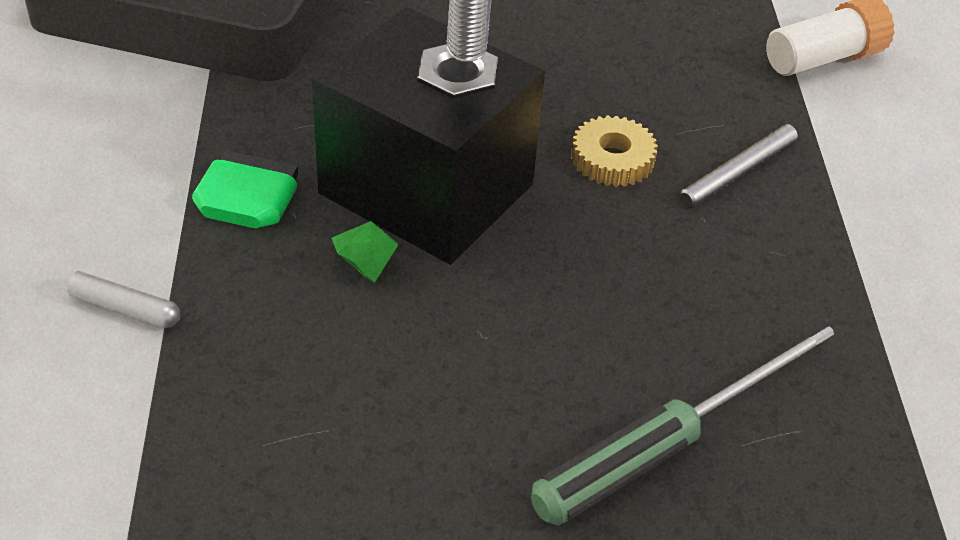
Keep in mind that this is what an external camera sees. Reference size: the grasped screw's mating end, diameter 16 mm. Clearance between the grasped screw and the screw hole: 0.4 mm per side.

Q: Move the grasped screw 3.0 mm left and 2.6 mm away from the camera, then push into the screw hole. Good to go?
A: No. Swing the grasped screw's tail end 11° away from the camera, pivoting on its tip. Then make that move, and guide it straight in.
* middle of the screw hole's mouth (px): (458, 66)
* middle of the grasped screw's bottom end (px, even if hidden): (466, 47)
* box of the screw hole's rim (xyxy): [437, 53, 479, 79]
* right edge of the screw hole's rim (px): (479, 67)
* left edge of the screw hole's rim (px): (437, 65)
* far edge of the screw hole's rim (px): (458, 53)
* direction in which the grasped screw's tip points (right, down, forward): [-0.07, 0.54, 0.84]
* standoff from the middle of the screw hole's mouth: 11.2 mm
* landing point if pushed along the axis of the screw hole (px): (465, 70)
